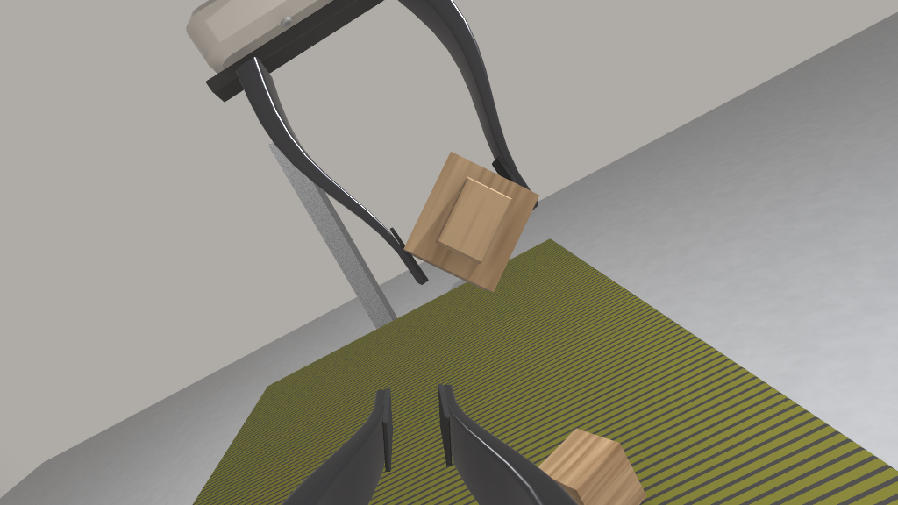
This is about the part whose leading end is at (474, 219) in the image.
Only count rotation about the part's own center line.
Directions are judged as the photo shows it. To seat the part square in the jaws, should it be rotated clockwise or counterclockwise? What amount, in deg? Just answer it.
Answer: clockwise, 30°
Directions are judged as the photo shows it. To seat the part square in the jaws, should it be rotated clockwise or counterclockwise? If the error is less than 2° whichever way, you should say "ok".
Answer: clockwise
